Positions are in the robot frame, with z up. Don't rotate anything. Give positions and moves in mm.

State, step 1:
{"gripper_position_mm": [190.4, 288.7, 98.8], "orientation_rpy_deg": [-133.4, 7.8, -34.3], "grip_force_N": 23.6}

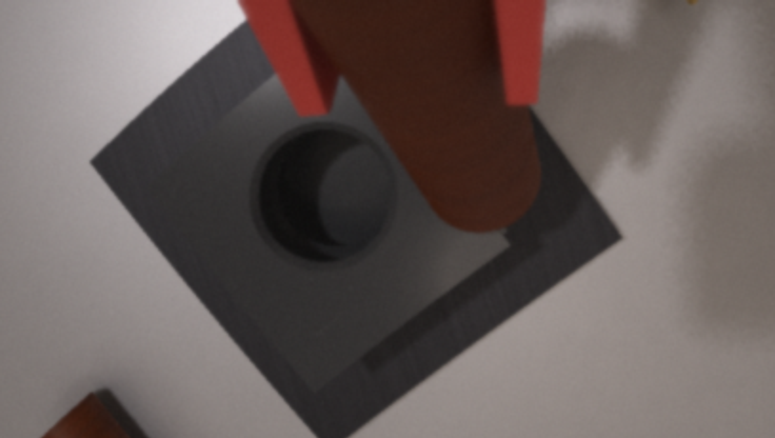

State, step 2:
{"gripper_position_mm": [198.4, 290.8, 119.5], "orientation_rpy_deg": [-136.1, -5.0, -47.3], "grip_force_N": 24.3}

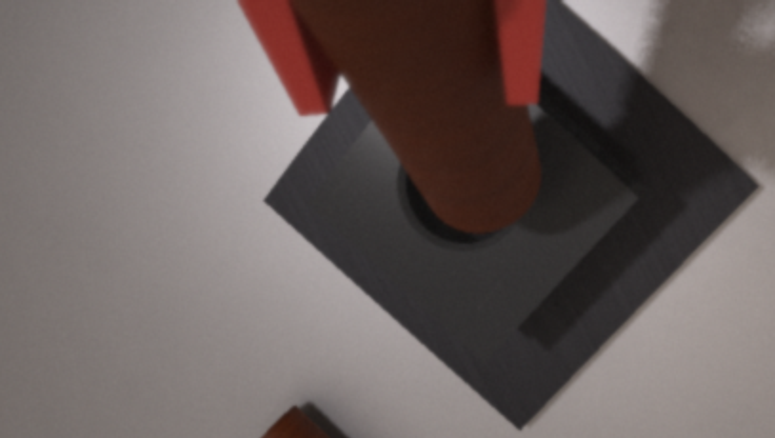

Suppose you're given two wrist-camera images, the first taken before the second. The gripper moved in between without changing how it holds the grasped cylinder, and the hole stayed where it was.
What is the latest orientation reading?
[-136.1, -5.0, -47.3]
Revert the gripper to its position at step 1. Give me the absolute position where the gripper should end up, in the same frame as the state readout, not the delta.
[190.4, 288.7, 98.8]
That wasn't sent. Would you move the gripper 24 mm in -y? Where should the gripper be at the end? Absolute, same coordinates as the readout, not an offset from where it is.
[198.4, 266.8, 119.5]
